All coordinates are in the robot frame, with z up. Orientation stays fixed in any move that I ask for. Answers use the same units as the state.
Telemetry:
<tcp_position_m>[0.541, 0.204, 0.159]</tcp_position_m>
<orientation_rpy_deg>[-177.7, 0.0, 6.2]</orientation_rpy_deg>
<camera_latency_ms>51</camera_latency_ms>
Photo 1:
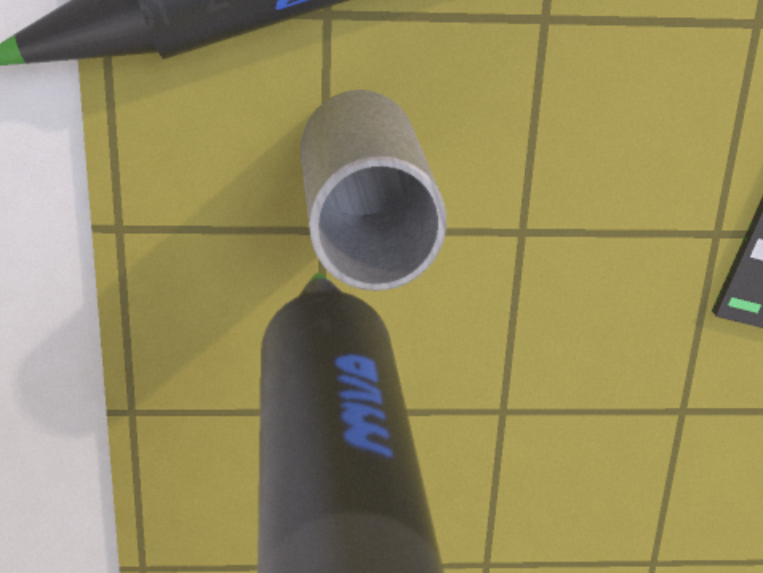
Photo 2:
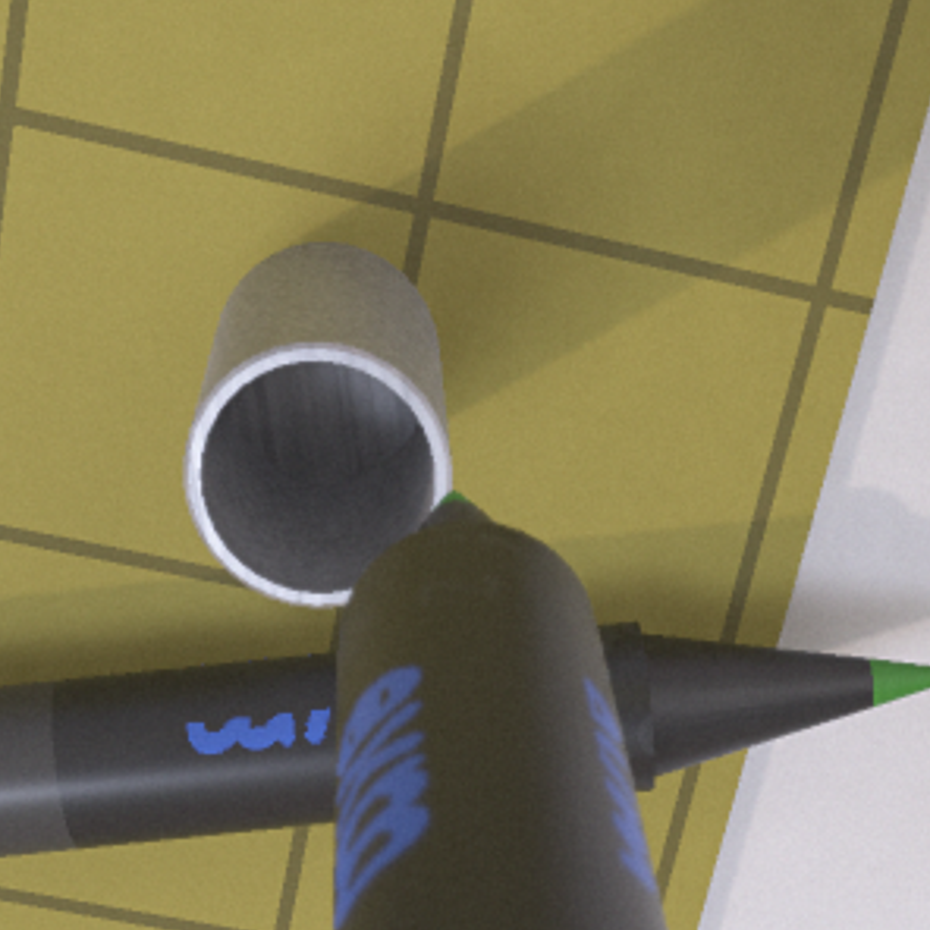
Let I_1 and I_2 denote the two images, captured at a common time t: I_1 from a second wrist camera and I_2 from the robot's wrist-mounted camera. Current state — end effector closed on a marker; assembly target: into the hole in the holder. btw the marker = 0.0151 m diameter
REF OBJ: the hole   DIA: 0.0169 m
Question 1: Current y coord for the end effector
0.204

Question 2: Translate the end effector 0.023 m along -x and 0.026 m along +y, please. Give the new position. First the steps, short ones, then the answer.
Now at [0.541, 0.204, 0.159]
Move by [-0.023, 0.026, 0.000]
x: 0.541 - 0.023 = 0.518
y: 0.204 + 0.026 = 0.230
z: 0.159 + 0.000 = 0.159
=> [0.518, 0.230, 0.159]

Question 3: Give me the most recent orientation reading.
[-177.7, 0.0, 6.2]
